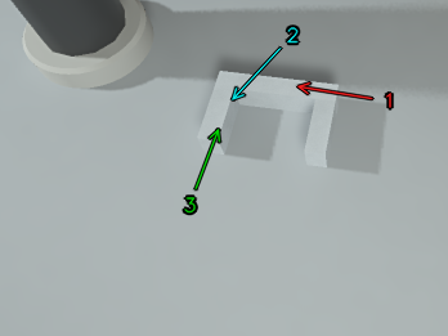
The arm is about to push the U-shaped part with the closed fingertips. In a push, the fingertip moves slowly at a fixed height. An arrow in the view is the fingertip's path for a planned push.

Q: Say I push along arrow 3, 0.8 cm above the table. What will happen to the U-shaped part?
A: It slides, and turns clockwise by about 15° (seen from above).
